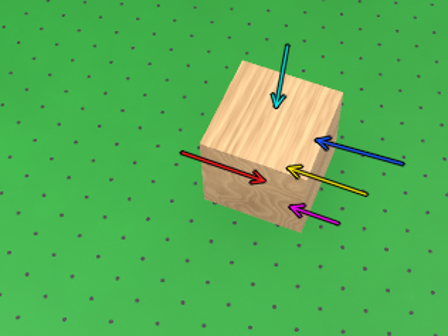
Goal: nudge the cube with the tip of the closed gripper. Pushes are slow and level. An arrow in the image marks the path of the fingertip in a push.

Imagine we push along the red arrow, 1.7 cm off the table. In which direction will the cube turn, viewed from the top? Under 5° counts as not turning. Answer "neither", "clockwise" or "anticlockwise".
anticlockwise
